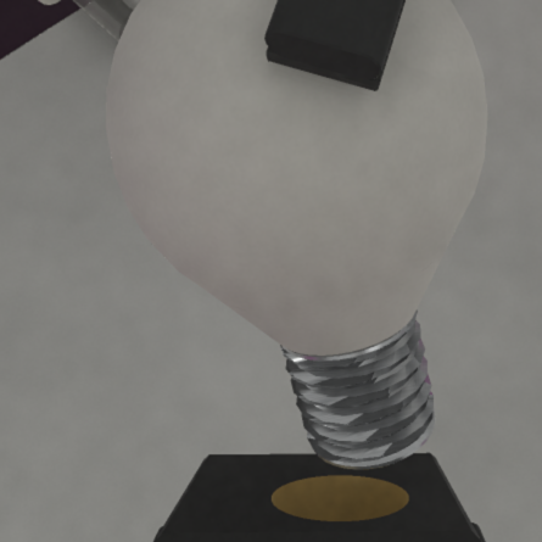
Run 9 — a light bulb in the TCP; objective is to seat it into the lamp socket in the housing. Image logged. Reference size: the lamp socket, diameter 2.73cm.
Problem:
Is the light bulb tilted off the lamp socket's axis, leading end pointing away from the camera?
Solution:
yes

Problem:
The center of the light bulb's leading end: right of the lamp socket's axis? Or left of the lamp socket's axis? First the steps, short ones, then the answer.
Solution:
Leading end at (372, 428), lamp socket at (340, 496)
Gap along the axis ≈ 13.8 mm
Pushed straight in, it lands at (372, 496)
Its miss has a component of 32.7 px right
Scale that way ≈ 5.04 px/mm
Offset = 32.7 / 5.04 = 6.5 mm
So: right

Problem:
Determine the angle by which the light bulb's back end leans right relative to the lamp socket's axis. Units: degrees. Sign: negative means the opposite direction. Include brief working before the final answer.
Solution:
Leading end at (372, 428)
50 mm back along its center line: (313, 188)
If it were straight, that would be at (373, 169)
The difference has a component of 57.7 px left
At about 5.68 px/mm, that's 57.7 / 5.68 = 10.2 mm
Its back end leans asin(10.2 / 50) = 12° that way, so its leading end points right
So: -12

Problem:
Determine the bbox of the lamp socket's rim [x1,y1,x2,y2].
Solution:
[271, 475, 408, 521]

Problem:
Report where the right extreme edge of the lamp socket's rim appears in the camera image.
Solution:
(408, 496)

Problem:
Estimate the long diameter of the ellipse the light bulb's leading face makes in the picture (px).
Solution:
120 px

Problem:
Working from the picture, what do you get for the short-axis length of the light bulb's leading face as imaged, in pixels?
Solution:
73 px

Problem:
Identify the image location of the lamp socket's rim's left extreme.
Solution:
(271, 495)

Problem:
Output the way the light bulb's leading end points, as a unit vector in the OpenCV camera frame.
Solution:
[0.22, 0.85, 0.48]

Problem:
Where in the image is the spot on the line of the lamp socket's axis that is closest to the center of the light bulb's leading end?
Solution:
(339, 428)
